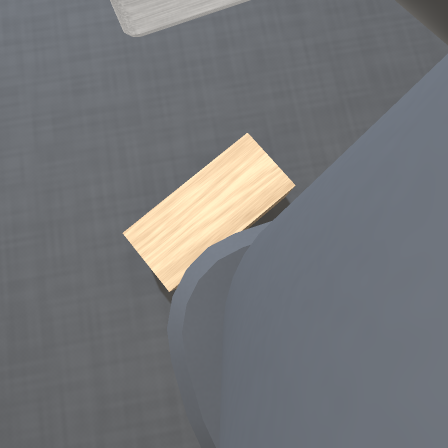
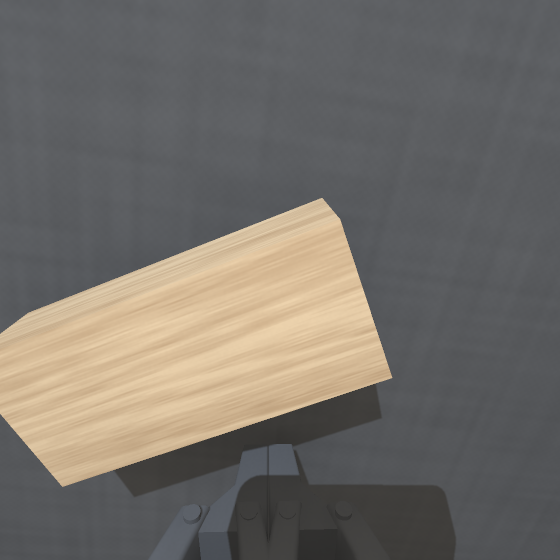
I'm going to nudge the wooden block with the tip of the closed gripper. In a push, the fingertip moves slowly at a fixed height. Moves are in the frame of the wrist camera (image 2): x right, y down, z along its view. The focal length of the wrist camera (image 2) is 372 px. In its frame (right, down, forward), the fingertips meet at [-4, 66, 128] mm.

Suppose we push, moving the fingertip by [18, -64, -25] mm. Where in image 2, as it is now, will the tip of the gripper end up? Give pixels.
[331, 286]

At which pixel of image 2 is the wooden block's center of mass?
[192, 342]

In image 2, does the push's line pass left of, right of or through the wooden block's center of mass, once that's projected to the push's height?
Right of it

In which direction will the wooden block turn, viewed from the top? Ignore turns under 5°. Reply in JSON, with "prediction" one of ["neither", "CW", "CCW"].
{"prediction": "CCW"}

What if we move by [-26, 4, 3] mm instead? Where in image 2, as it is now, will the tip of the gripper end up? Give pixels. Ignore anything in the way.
[194, 478]

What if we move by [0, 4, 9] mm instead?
[268, 469]

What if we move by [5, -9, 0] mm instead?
[282, 445]
